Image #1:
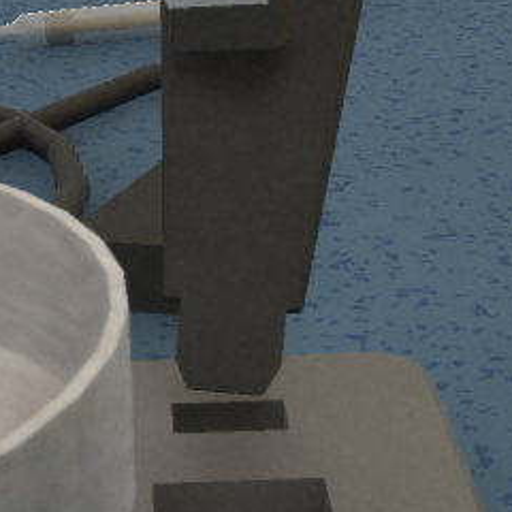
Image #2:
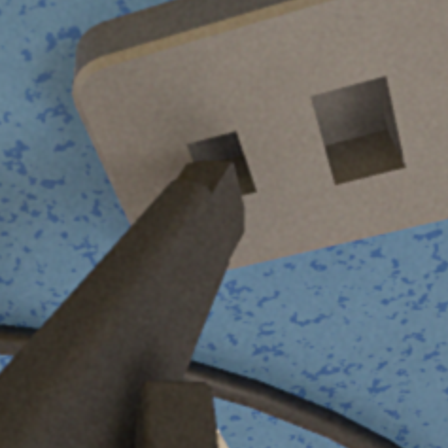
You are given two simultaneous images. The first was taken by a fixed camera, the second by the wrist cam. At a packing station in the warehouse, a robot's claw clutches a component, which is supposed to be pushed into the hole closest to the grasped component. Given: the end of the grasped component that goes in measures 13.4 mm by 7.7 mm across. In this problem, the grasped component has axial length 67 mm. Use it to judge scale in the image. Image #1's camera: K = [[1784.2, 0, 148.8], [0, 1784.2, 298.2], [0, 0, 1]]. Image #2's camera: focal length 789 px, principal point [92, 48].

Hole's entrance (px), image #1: [229, 416]
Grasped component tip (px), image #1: [224, 391]
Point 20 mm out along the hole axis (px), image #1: [227, 270]
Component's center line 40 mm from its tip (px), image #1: [252, 84]
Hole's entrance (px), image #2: [222, 168]
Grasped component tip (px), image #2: [224, 183]
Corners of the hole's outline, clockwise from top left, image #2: [186, 144], [236, 130], [257, 192], [209, 204]
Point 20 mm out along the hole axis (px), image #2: [237, 252]
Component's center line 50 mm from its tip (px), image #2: [80, 421]
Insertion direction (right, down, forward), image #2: [0.03, -0.52, 0.85]
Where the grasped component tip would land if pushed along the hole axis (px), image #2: [222, 171]
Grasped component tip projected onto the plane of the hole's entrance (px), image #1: [225, 415]
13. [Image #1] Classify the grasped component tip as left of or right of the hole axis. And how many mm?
Left, 0.5 mm
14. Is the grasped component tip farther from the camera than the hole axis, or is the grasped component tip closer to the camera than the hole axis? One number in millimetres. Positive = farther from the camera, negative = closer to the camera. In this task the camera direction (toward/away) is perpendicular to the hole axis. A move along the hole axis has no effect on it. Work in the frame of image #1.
0.2
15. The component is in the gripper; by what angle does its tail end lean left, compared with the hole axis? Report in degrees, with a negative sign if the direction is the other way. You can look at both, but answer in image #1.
-6
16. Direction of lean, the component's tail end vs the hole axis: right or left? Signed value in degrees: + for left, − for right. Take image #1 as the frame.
-6
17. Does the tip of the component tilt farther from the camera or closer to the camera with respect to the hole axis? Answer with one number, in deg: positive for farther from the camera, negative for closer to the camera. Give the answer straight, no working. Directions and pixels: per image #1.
-27
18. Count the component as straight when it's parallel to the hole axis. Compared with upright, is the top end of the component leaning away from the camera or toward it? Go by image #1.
away
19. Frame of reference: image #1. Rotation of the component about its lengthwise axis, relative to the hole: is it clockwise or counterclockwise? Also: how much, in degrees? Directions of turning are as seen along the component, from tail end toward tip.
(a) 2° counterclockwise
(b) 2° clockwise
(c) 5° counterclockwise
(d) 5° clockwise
b
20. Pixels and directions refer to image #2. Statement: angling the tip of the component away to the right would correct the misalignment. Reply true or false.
false
